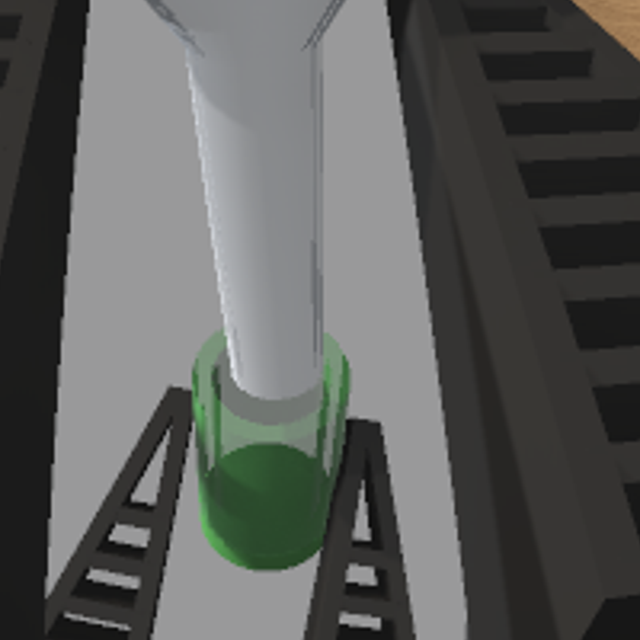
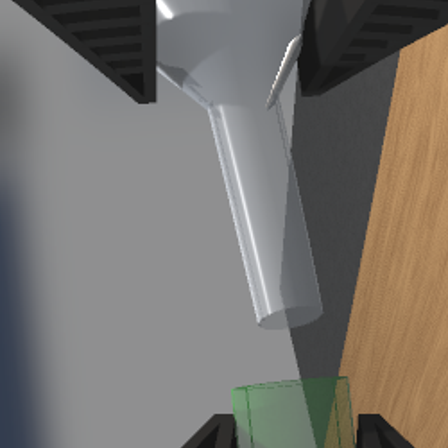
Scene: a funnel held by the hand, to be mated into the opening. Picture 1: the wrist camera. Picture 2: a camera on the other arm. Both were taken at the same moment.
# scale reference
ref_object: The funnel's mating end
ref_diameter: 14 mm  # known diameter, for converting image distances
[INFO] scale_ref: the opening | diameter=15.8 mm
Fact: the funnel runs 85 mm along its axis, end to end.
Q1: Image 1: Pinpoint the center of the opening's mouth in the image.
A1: [271, 376]

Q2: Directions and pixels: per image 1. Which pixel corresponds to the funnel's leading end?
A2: [277, 367]

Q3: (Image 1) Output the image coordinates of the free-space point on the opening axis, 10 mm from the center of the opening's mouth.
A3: [272, 331]

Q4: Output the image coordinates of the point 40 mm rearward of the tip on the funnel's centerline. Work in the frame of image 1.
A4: [257, 90]

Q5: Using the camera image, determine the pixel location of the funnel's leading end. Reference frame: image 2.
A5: [290, 318]

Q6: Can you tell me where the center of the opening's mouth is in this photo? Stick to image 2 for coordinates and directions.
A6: [289, 383]

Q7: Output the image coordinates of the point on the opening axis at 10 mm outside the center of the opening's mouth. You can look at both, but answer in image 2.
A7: [283, 327]

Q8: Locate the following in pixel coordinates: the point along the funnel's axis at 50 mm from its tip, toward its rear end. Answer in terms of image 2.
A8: [239, 87]

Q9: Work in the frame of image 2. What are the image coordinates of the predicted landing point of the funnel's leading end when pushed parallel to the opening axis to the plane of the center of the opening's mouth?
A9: [297, 380]

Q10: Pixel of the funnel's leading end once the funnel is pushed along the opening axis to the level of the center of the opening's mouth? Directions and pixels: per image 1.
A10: [275, 414]

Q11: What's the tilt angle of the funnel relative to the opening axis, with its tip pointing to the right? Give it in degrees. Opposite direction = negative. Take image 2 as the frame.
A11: 6

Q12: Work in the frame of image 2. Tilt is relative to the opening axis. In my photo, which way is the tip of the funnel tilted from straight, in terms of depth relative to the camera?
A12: Toward the camera

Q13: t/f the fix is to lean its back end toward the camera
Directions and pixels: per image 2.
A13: true

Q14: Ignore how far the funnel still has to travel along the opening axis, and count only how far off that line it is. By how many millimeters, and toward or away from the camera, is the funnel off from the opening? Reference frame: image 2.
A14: 6.0 mm toward the camera.
